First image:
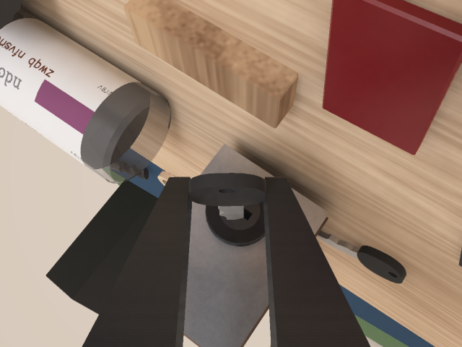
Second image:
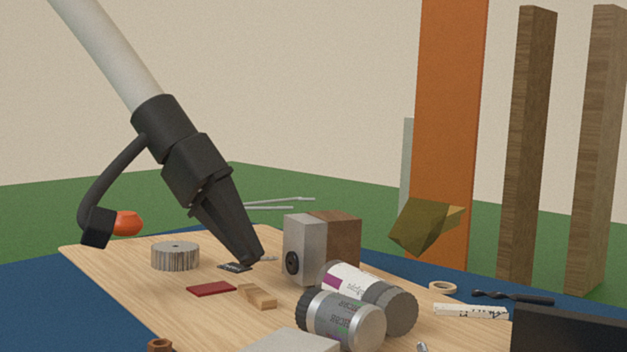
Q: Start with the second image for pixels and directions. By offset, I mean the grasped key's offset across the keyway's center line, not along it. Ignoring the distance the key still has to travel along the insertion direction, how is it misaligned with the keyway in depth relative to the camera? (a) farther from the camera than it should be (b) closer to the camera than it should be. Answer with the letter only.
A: b
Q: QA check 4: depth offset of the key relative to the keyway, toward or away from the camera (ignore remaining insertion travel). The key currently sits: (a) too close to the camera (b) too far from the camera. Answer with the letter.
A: a
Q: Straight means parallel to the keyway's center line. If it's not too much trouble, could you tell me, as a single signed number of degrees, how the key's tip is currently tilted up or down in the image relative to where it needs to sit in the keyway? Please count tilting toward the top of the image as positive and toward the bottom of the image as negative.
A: -3°
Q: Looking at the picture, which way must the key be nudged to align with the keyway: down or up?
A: Down
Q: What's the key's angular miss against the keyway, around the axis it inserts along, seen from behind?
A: 35 degrees counterclockwise
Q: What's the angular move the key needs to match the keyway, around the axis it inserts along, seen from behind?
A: 35 degrees clockwise
